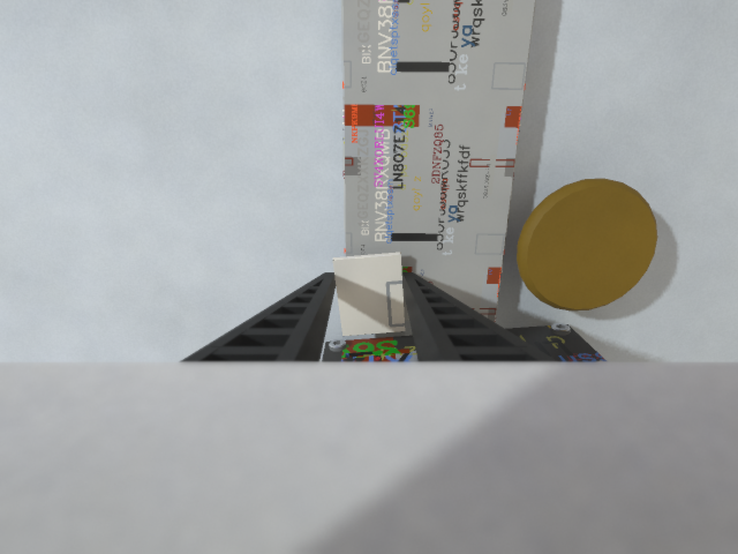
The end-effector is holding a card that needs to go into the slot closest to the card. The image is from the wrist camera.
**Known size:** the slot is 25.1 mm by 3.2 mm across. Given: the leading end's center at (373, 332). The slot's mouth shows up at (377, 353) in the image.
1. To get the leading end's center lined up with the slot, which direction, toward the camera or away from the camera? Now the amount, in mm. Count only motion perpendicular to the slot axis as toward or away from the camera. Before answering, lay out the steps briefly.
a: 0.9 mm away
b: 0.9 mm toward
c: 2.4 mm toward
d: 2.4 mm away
Leading end at (373, 332), slot at (377, 353)
Gap along the axis ≈ 7.7 mm
Pushed straight in, it lands at (375, 350)
Its miss has a component of 3.1 px away from the camera
Scale that way ≈ 1.3 px/mm
Offset = 3.1 / 1.3 = 2.4 mm
So: c

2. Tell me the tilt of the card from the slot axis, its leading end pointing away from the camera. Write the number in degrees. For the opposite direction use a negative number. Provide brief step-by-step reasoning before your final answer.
If it were straight, the card would be seen about 63° from end-on
It's seen about 57° from end-on
Its rear end leans 63 - 57 = 6° toward the camera, so its leading end points away from the camera
So: 6

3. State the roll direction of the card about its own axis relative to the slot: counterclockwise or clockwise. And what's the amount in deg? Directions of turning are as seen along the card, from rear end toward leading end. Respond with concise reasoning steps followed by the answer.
Across its leading end, its midline runs from (342, 335) to (404, 330)
Matched to the slot, that would run from (342, 335) to (404, 330)
So it's rolled about 0°
So: 0°
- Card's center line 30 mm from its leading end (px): (367, 261)
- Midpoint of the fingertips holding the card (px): (368, 278)
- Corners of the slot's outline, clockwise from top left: (345, 353), (409, 348), (410, 352), (345, 357)
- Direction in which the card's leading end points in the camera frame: [0.09, 0.90, 0.42]
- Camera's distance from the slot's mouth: 15.8 cm
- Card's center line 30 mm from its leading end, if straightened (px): (367, 258)
